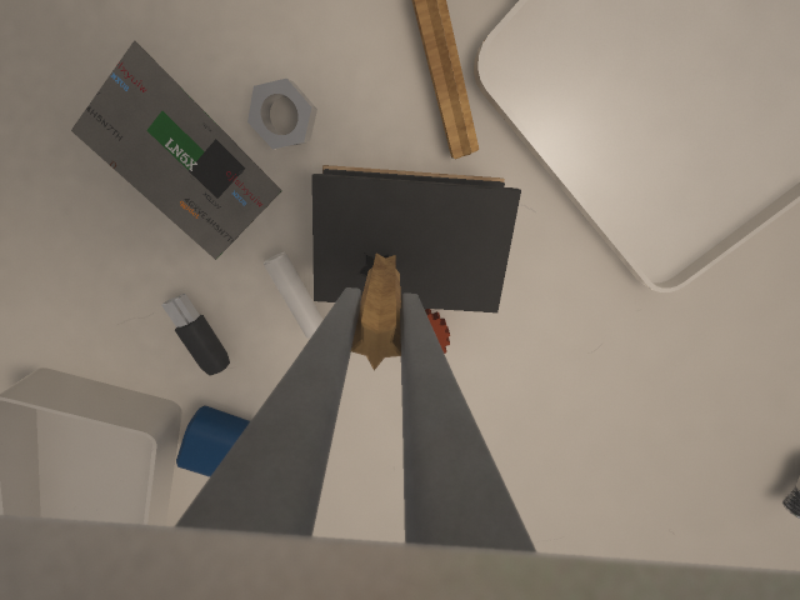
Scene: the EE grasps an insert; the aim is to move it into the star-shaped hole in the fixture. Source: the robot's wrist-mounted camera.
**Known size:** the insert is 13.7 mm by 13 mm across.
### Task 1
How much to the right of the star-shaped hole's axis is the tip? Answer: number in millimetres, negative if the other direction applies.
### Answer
4
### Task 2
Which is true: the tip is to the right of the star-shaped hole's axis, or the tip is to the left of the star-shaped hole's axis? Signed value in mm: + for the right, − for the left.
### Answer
4
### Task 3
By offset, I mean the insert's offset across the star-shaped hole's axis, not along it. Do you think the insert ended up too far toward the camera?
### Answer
Yes
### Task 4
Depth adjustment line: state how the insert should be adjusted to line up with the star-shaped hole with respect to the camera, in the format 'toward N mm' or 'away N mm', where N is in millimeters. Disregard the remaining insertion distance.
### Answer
away 3 mm
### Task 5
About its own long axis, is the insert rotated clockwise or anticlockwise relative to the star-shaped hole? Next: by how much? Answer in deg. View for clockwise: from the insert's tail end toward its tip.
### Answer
1.8 degrees clockwise
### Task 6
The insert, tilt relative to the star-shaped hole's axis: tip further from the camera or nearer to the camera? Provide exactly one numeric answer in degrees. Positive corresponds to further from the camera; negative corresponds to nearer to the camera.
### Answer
3.6
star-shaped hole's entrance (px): (375, 269)
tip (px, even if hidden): (384, 266)
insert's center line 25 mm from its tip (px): (383, 282)
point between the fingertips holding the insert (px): (380, 302)
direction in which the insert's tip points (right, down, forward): [0.00, -0.34, 0.94]
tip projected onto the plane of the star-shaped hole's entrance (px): (384, 264)
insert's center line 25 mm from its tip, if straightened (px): (382, 286)
